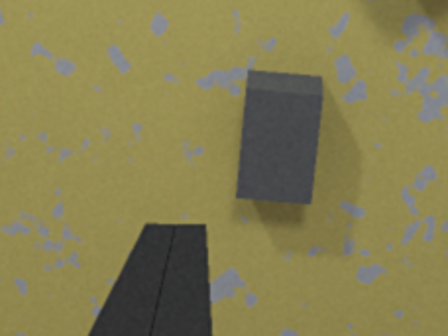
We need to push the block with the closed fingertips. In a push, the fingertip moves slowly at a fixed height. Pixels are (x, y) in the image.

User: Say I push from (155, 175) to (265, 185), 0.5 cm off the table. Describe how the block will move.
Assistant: It slides, and turns counterclockwise by about 30° (seen from above).

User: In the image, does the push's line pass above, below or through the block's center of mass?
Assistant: Below it

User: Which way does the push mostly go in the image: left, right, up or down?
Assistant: right
